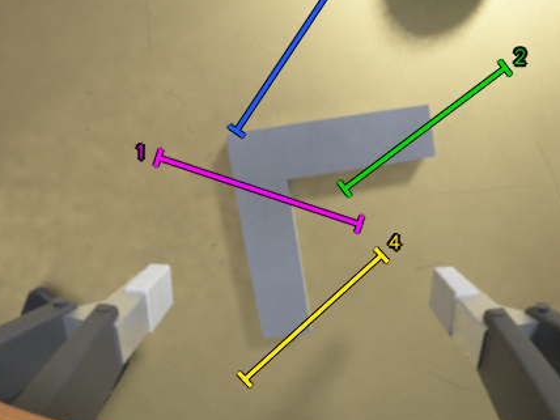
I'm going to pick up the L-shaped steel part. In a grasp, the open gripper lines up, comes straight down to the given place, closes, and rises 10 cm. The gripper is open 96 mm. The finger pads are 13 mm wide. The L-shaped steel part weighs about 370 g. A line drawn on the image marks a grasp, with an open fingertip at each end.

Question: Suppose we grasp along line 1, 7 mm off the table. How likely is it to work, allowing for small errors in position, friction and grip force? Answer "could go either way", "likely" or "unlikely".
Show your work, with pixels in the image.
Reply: Open fingertips: (158, 157) and (359, 224)
Way in: clear.
The fingers overlap it by 5 mm from their tips.
Width at the pads: 31 mm
Once gripped, the pads press on it head-on.
Weight: about 370 g
Center of mass: (305, 198), 19 mm horizontally from the middle of where it's gripped
The pads can hold that.
Answer: likely
